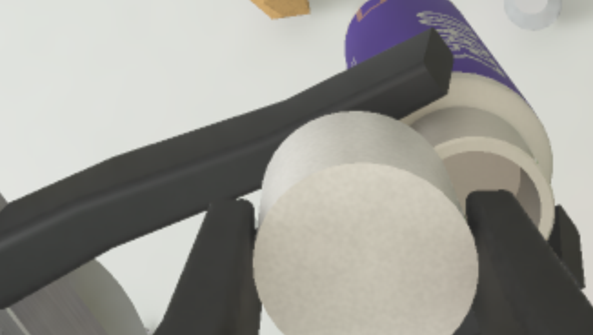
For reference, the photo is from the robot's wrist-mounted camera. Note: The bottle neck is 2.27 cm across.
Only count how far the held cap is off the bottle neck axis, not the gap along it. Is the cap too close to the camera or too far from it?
Too close

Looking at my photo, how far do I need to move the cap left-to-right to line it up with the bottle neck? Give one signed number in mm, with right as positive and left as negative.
+16.3 mm

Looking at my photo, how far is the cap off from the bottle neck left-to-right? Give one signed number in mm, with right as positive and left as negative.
-16.3 mm
